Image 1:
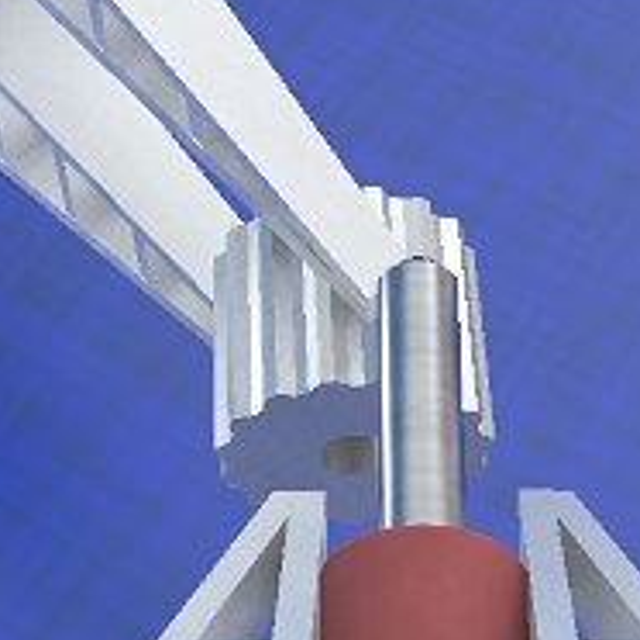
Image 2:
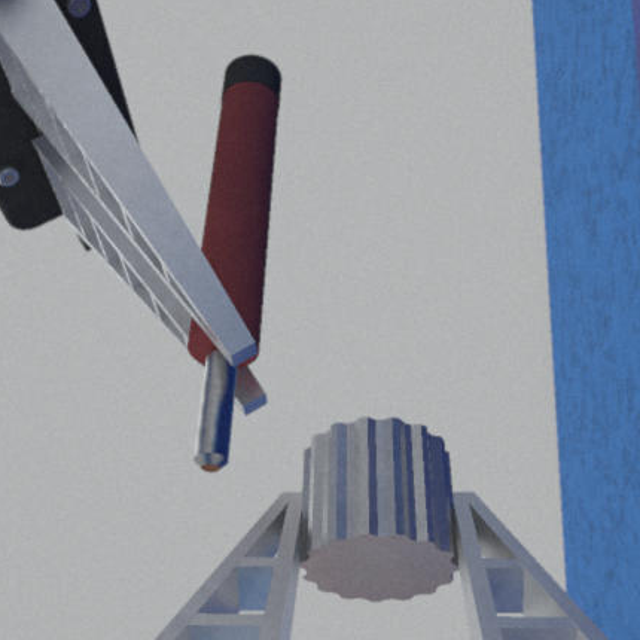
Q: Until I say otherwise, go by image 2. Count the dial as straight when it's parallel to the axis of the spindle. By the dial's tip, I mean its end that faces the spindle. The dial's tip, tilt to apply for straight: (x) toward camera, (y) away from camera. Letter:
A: x
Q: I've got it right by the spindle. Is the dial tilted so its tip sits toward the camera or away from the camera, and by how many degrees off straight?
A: Tip away from the camera, 3°
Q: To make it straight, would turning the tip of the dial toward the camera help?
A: Yes
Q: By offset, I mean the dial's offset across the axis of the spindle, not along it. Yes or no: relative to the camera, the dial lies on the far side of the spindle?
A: No
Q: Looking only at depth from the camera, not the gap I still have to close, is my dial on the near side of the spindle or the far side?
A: It's on the near side.
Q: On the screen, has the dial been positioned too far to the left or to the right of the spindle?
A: It has been positioned too far to the right.
